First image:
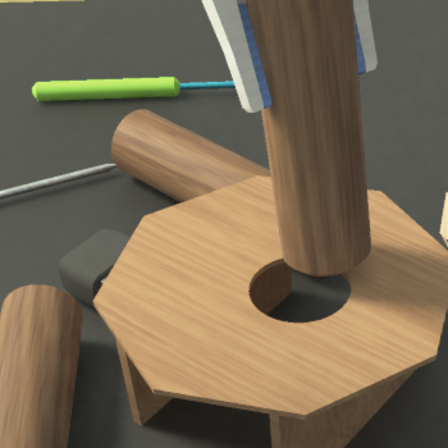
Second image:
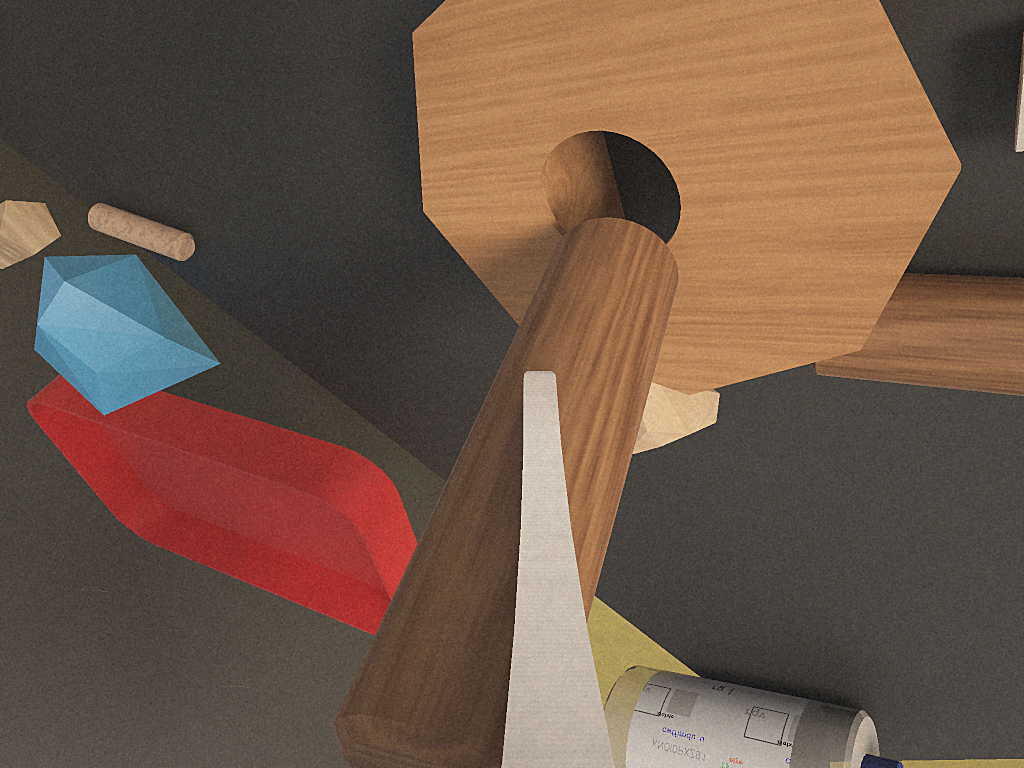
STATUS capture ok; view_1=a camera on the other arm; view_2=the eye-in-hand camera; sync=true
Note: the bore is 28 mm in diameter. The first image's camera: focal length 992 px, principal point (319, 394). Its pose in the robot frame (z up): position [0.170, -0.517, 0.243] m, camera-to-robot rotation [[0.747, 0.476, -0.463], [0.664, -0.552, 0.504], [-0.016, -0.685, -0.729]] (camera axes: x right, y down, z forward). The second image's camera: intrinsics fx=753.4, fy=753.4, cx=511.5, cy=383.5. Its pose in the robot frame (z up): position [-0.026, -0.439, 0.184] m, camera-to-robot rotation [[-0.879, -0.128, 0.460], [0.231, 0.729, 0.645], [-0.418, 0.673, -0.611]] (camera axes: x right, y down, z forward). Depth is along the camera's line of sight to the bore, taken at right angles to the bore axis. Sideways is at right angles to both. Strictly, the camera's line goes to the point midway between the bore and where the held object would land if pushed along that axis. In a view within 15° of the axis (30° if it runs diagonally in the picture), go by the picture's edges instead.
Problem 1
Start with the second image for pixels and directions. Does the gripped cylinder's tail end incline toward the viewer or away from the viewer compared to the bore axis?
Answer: Toward
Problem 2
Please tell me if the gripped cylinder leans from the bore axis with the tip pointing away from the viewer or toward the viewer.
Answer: Away
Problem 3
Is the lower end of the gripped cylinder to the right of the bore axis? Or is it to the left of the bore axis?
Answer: Right
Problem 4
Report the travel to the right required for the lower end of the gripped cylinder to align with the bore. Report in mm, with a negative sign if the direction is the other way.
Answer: -8.0
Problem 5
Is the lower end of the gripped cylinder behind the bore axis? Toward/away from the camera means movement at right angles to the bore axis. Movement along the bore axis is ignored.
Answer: Yes
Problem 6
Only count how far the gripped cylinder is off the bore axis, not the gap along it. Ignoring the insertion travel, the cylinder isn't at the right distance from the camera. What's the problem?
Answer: It's too far from the camera.
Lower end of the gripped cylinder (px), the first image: (327, 254)
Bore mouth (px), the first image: (299, 288)
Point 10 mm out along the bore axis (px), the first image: (298, 259)
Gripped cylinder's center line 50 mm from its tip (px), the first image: (308, 82)
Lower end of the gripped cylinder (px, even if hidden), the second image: (616, 266)
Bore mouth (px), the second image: (608, 200)
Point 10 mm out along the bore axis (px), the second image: (589, 229)
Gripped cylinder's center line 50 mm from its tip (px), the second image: (546, 459)
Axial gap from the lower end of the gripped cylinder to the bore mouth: 3.4 mm
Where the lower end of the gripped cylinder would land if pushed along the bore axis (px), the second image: (622, 256)
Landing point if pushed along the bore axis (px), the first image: (327, 264)
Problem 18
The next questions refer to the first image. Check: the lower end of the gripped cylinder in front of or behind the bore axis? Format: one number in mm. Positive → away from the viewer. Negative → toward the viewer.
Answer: 9.9
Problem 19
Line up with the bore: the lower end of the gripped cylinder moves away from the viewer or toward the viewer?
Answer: Toward
